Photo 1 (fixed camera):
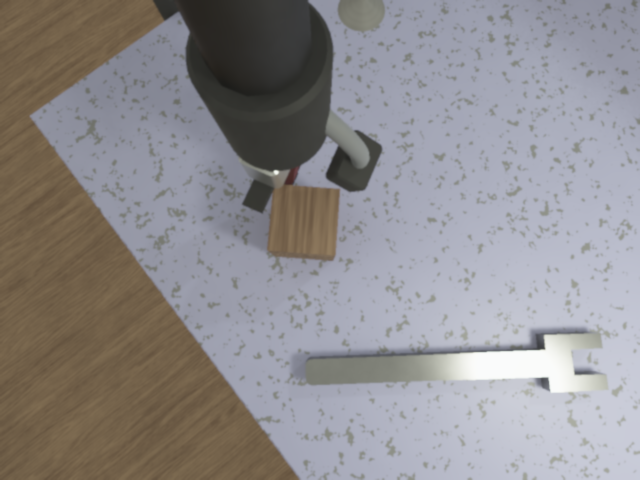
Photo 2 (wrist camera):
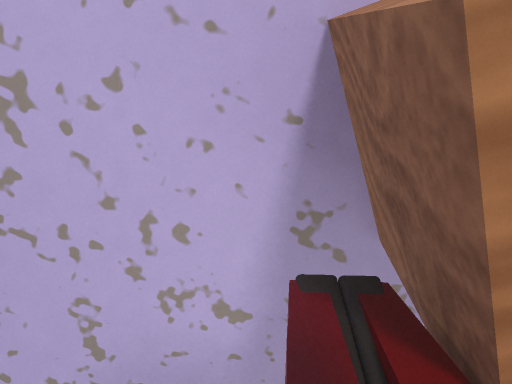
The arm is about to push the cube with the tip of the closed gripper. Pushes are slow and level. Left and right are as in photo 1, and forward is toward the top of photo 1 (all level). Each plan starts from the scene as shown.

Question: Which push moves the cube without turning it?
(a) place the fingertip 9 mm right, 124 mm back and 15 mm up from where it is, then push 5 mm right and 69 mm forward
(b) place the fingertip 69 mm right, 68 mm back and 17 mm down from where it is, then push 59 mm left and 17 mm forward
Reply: (a)
